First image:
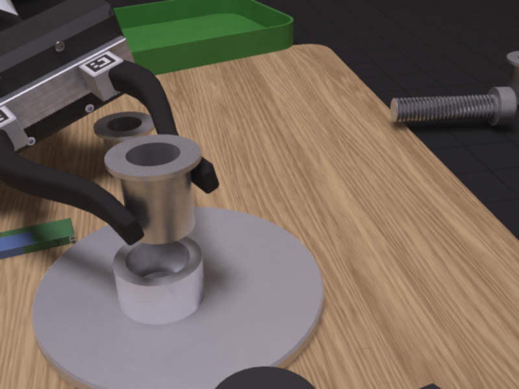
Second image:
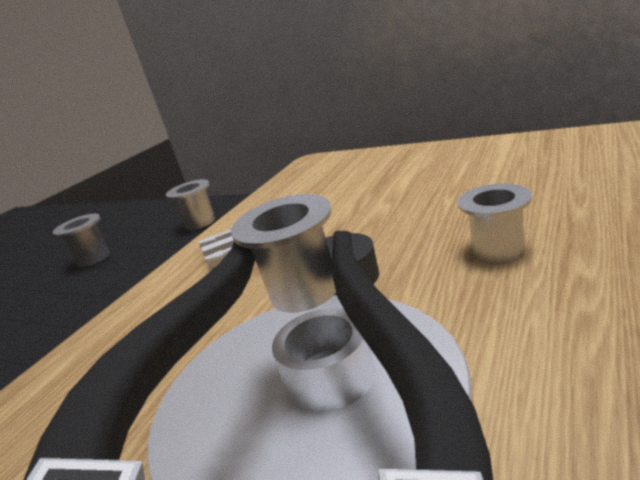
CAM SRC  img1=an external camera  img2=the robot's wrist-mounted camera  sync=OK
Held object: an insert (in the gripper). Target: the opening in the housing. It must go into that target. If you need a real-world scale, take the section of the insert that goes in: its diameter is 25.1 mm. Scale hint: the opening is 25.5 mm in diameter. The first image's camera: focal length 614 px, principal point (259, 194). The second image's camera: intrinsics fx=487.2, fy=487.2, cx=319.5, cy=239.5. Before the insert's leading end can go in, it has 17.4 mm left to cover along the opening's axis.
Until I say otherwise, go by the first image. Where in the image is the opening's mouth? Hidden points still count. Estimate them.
(157, 257)

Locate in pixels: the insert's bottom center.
(161, 225)

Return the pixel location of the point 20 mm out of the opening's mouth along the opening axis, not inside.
(152, 215)

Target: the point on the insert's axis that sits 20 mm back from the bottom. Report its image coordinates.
(156, 179)

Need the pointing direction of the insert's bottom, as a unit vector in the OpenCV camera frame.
[0.02, 0.87, 0.49]

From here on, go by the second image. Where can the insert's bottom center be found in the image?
(304, 290)

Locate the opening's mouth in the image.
(318, 336)

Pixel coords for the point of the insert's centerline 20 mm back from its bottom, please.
(288, 242)

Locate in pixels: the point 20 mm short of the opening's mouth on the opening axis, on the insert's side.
(304, 290)

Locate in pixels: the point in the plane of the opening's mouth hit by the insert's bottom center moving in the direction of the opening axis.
(315, 329)

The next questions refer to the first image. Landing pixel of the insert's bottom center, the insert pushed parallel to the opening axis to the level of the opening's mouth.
(165, 262)

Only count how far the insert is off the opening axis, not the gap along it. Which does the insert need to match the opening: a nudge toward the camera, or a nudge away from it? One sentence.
It needs a nudge away from the camera.

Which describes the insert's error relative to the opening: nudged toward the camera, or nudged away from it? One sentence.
It's nudged toward the camera.

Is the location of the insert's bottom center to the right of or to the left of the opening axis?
Right

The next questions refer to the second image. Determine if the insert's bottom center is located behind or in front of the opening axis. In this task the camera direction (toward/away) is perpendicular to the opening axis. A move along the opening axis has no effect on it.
Behind

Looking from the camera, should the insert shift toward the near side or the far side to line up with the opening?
Near side
